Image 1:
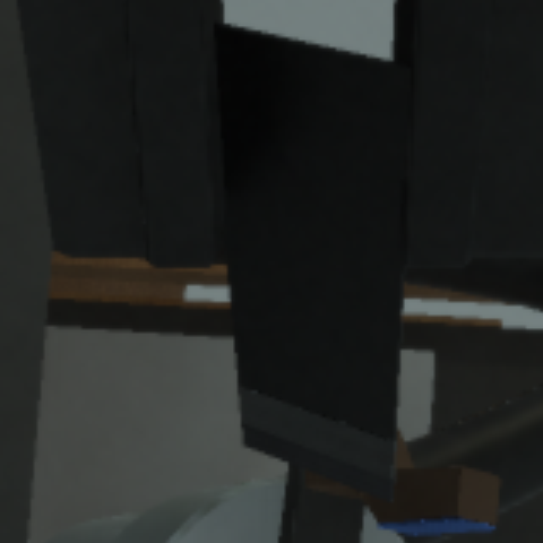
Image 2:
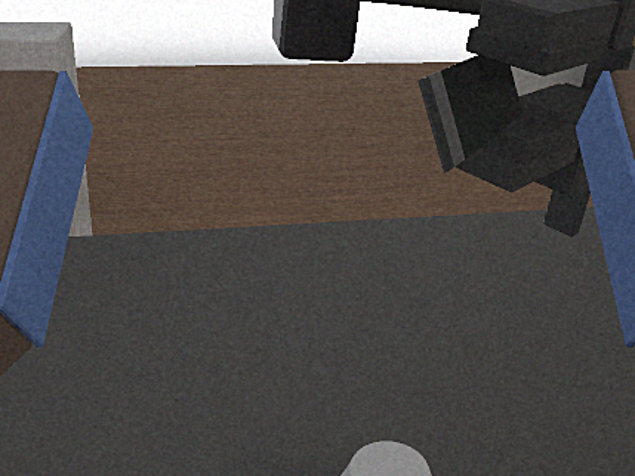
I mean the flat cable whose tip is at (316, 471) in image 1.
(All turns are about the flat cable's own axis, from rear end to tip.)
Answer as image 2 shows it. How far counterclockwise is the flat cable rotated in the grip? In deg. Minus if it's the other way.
+28.6
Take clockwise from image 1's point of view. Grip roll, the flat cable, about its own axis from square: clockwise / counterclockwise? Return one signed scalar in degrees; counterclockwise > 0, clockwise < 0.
-28.6
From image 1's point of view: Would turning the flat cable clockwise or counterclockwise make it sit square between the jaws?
counterclockwise
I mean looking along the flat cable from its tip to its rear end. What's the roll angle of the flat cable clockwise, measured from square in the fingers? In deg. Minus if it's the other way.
-28.6
